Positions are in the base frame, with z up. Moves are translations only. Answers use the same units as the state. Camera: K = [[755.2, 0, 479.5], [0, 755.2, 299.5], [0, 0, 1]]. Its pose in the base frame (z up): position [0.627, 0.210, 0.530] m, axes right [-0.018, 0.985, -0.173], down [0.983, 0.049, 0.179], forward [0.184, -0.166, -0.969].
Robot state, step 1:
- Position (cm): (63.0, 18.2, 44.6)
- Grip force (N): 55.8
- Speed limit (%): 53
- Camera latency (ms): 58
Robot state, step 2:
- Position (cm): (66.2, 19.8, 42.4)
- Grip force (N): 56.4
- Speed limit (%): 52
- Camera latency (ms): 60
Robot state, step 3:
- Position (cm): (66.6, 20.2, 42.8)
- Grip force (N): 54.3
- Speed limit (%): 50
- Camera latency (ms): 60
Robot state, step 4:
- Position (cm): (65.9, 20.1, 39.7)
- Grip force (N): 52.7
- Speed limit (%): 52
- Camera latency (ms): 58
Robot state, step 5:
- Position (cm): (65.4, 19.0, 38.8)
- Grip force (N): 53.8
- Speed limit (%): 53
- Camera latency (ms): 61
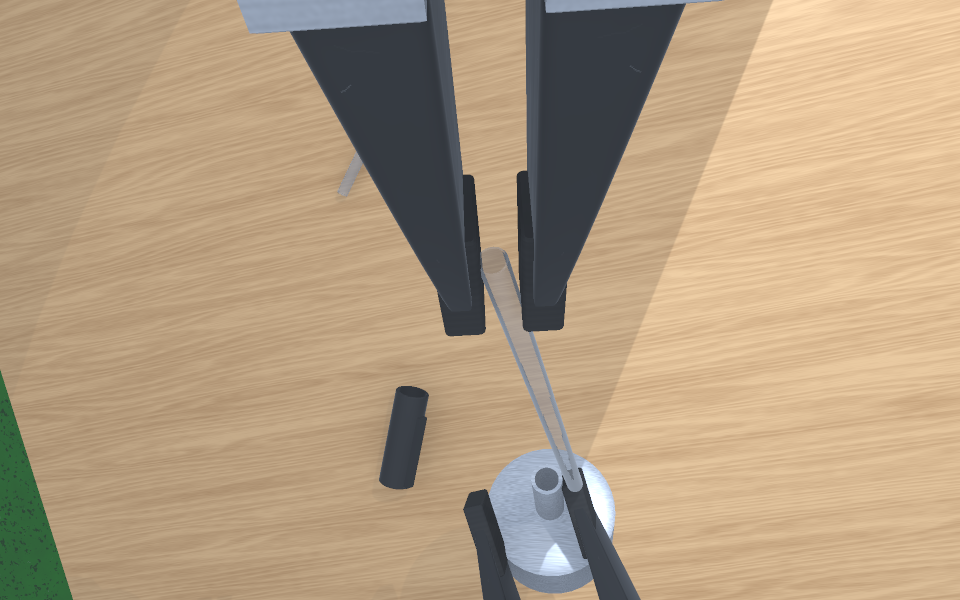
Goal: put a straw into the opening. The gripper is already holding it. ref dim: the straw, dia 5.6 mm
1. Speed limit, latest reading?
53%
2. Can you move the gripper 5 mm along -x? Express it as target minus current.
(-0.5, 0.0, 0.0)
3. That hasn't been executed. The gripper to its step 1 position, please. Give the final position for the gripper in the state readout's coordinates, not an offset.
(63.0, 18.2, 44.6)
